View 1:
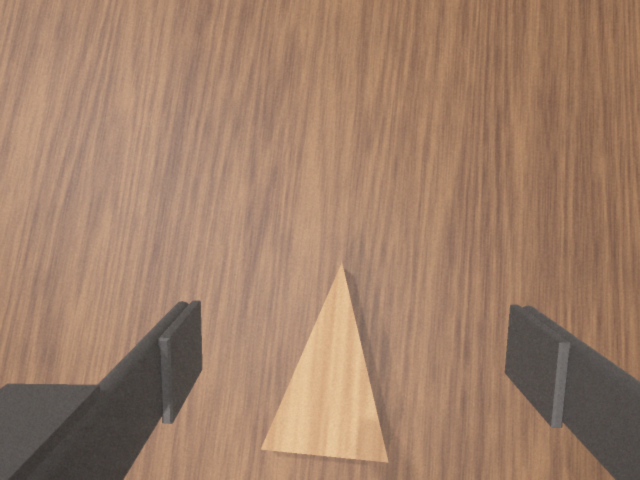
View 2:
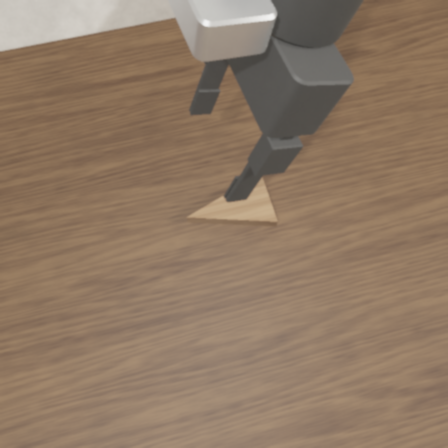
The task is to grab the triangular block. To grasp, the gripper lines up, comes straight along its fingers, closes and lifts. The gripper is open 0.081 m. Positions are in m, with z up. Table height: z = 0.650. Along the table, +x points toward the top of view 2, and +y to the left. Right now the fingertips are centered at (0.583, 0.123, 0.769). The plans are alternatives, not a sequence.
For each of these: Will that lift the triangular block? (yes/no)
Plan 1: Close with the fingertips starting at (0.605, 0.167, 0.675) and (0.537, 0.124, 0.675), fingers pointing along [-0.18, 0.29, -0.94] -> no
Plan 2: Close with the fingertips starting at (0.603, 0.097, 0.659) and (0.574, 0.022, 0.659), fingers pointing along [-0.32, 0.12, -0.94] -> no
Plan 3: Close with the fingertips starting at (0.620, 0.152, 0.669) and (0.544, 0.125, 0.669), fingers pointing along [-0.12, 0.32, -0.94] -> no
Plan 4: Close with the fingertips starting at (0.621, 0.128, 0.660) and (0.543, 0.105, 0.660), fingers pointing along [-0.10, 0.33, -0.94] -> yes
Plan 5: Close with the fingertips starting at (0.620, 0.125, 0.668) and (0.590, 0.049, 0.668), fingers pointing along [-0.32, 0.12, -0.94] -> no
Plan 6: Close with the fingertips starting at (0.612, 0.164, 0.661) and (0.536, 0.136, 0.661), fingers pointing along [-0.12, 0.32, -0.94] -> yes
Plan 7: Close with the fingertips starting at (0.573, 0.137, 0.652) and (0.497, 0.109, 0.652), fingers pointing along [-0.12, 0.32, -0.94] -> no
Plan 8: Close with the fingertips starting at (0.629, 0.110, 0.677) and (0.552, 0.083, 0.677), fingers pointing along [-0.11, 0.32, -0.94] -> no
